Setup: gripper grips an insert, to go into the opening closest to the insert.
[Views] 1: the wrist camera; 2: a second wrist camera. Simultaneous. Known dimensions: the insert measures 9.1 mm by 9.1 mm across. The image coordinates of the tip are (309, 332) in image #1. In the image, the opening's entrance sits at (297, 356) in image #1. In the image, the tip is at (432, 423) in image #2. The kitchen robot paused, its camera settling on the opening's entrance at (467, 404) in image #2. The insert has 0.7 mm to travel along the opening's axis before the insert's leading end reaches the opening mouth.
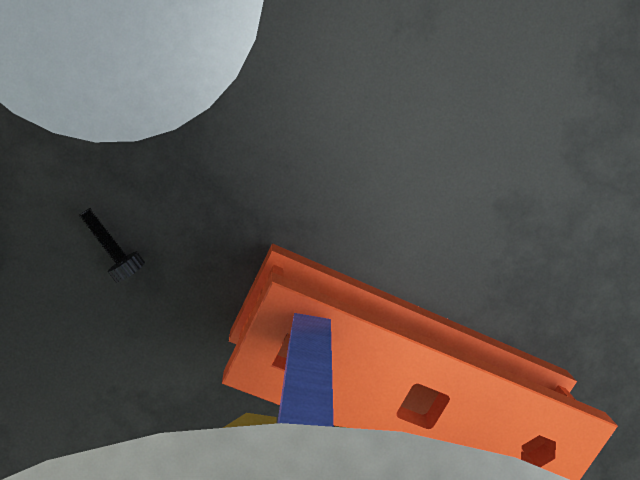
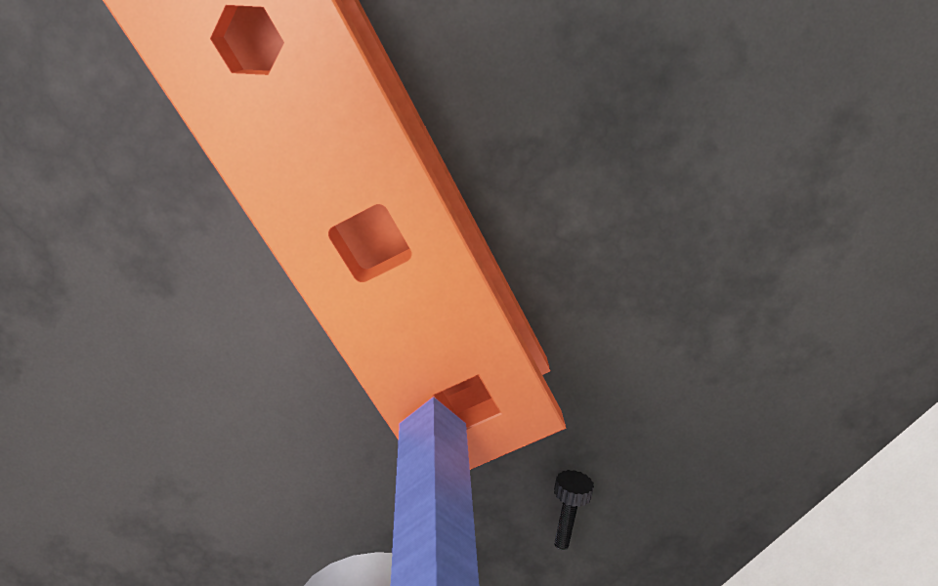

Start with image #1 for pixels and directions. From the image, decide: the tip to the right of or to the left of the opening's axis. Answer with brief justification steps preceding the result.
Tip at (309, 332), opening at (297, 356)
Gap along the axis ≈ 0.7 mm
Pushed straight in, it lands at (309, 331)
Its miss has a component of 14.6 px to the right
Scale that way ≈ 3.99 px/mm
Offset = 14.6 / 3.99 = 3.7 mm
Answer: Right
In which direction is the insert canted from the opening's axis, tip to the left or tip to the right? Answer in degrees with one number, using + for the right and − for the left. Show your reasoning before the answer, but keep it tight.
Tip at (309, 332)
30 mm back along its center line: (305, 395)
If it were straight, that would be at (317, 402)
The difference has a component of 11.7 px to the left
At about 5.05 px/mm, that's 11.7 / 5.05 = 2.3 mm
Its back end leans asin(2.3 / 30) = 4° that way, so its tip points to the right
Answer: 4
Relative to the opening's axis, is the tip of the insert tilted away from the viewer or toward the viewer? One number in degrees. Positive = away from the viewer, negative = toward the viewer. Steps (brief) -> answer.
Tip at (309, 332)
30 mm back along its center line: (305, 395)
If it were straight, that would be at (317, 402)
The difference has a component of 8.1 px toward the viewer
At about 4.38 px/mm, that's 8.1 / 4.38 = 1.8 mm
Its back end leans asin(1.8 / 30) = 3° that way, so its tip points away from the viewer
Answer: 3
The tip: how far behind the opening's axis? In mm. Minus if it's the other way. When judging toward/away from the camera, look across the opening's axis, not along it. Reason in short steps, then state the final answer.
Image #1: tip at (309, 332), opening at (297, 356)
Image #2: tip at (432, 423), opening at (467, 404)
Let g be the gap along the axis, d the offset away from image #1's camera, and s the offset to the right in image #1
s ≈ 3.7 mm
In image #1 it looks -5.6 mm out along the axis: 0.49 g + 0.87 d - 0.02 s = -5.6
In image #2 it looks 3.3 mm out along the axis: 0.54 g - 0.69 d - 0.48 s = 3.3
Solving: g = 0.7 mm, d = -6.8 mm
Answer: -6.8
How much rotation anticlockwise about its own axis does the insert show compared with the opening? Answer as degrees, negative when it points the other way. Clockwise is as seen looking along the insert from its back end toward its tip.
16
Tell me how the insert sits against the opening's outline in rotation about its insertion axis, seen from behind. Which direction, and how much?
Counterclockwise, 16 degrees
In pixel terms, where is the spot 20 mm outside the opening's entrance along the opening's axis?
(300, 402)
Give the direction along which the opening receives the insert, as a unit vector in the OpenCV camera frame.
[-0.07, -0.29, 0.95]
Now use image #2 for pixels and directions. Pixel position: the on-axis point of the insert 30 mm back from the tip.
(434, 548)
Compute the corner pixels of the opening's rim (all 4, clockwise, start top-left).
(433, 395), (478, 375), (500, 413), (456, 432)
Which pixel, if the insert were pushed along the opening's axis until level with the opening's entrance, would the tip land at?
(432, 421)
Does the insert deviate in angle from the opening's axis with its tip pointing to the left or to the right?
Left
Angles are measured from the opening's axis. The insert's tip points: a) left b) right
a
